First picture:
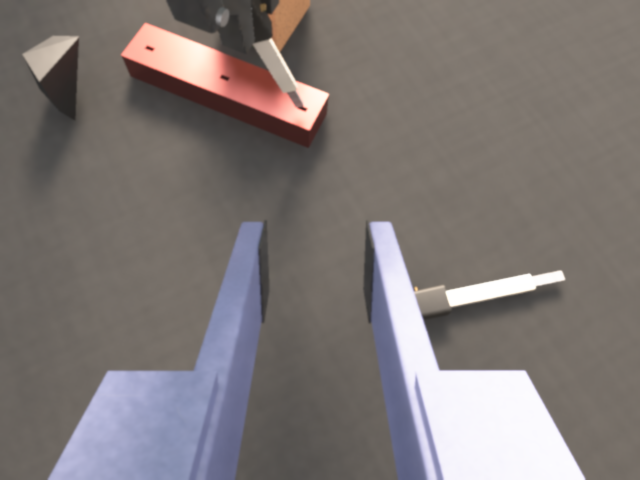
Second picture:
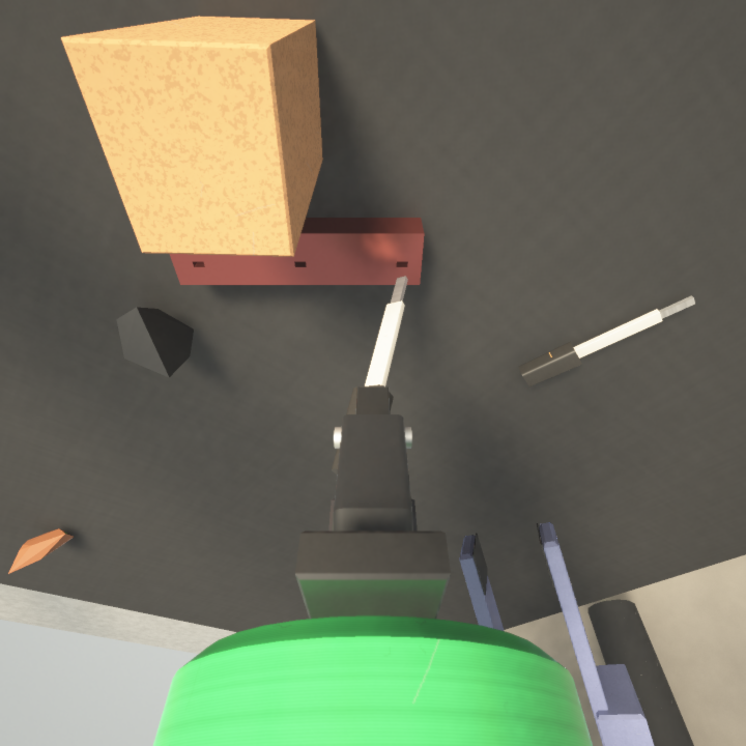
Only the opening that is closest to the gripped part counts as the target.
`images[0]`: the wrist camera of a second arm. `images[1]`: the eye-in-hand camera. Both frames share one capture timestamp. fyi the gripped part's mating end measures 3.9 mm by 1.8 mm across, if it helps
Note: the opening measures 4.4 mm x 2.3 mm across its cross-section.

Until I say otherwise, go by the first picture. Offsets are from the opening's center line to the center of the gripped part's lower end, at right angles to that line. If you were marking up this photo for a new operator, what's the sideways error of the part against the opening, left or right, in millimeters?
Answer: Left, 1 mm
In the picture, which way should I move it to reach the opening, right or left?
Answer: right
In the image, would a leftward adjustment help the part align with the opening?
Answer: No
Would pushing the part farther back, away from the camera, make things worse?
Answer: No
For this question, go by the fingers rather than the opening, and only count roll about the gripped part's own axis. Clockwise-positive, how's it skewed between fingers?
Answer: -27°
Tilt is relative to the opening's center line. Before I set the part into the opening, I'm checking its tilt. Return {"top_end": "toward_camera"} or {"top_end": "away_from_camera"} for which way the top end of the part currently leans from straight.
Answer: {"top_end": "toward_camera"}
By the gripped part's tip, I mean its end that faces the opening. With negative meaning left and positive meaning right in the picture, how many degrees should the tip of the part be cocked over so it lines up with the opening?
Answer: -17°
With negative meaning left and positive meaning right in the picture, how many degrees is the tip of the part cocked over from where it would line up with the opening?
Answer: 17°
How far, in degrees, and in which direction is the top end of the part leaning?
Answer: 17° to the left
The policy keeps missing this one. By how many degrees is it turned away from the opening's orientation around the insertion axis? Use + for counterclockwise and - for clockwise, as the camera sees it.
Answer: 28°
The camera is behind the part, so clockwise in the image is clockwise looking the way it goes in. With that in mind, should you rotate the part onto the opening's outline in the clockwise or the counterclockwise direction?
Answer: Rotate it in the clockwise direction.
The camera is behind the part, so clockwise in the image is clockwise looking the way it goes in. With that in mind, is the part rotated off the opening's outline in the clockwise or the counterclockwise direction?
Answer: It's rotated off in the counterclockwise direction.
